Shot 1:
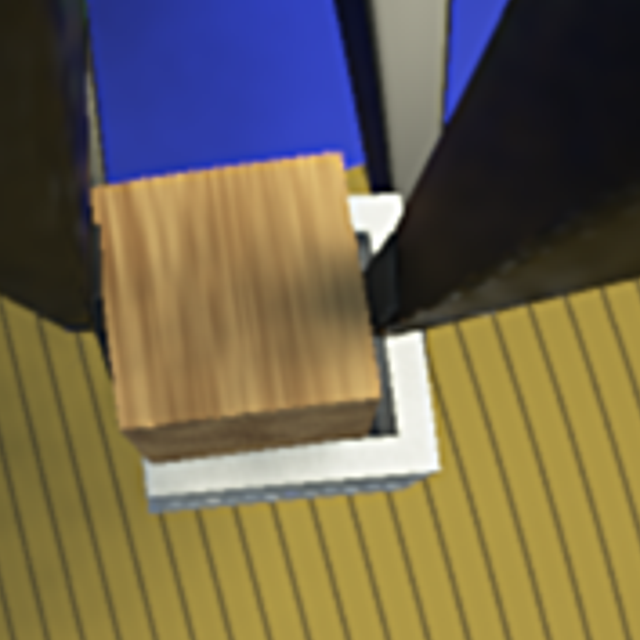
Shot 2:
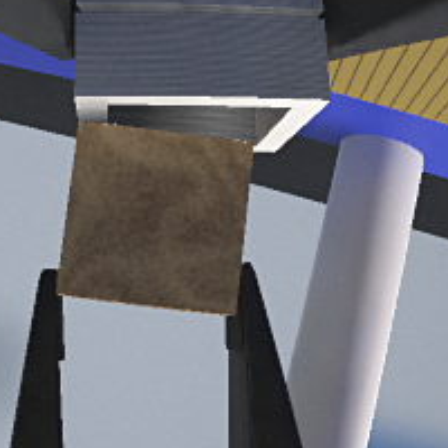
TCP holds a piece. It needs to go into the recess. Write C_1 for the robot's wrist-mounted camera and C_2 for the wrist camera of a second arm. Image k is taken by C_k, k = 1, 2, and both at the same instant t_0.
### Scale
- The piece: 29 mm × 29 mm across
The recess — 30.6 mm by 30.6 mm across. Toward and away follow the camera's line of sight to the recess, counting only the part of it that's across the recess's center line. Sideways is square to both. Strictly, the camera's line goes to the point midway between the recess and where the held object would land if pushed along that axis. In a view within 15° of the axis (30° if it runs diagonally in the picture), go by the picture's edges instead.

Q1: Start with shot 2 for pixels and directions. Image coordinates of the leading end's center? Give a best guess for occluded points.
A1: (161, 150)
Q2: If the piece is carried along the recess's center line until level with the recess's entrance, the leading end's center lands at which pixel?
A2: (161, 129)
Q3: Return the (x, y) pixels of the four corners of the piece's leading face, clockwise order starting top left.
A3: (78, 120), (253, 142), (228, 174), (87, 156)
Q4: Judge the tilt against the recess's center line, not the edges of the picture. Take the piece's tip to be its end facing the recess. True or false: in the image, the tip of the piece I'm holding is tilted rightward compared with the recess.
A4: True
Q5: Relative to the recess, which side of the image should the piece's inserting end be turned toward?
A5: Left
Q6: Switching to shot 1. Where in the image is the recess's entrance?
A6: (278, 338)
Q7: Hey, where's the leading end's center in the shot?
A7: (244, 347)
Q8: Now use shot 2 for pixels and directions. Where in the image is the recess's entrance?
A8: (191, 127)
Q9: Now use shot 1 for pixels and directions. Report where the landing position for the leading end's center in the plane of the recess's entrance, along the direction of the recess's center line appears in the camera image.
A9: (242, 353)
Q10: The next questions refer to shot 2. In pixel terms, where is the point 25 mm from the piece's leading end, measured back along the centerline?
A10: (145, 285)
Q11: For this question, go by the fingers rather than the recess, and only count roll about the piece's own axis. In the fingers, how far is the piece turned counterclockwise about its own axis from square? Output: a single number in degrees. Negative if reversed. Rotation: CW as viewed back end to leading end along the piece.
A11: 7
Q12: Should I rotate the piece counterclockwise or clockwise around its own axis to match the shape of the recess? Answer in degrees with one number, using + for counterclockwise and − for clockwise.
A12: -1
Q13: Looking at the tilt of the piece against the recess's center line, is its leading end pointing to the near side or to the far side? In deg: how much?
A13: far side, 1 degree
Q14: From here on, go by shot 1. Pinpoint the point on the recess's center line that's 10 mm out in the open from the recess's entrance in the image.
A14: (286, 319)
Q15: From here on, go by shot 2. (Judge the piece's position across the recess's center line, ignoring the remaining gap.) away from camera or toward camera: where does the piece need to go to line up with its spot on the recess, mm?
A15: toward camera, 1.2 mm
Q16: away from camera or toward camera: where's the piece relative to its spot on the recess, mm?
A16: away from camera, 1.2 mm
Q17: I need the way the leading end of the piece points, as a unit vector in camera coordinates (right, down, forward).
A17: [0.12, -0.99, 0.08]
